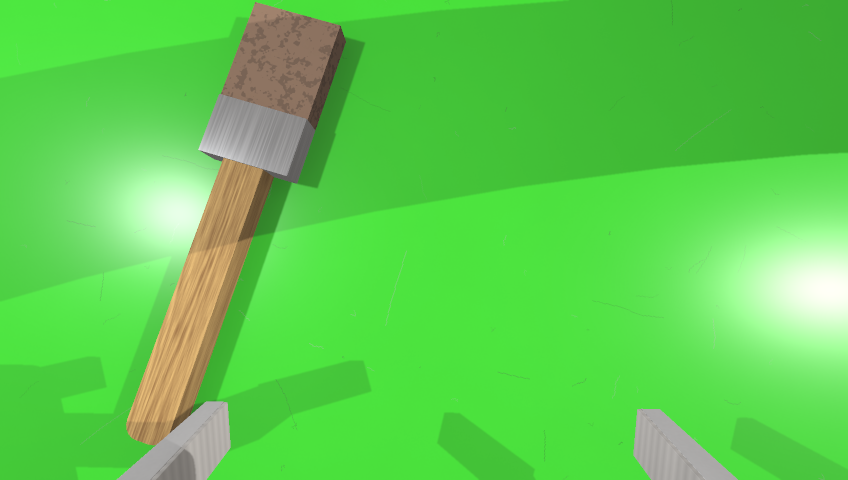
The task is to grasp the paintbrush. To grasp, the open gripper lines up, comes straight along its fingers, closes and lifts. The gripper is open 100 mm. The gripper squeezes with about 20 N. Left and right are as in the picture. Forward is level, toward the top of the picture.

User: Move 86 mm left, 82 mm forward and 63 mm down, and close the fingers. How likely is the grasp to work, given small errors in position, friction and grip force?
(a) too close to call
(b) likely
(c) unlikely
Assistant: a

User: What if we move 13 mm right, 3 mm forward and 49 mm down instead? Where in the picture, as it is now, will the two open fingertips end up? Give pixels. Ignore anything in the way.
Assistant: [329, 373] and [604, 377]

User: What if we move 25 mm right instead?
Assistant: [329, 425] and [738, 432]
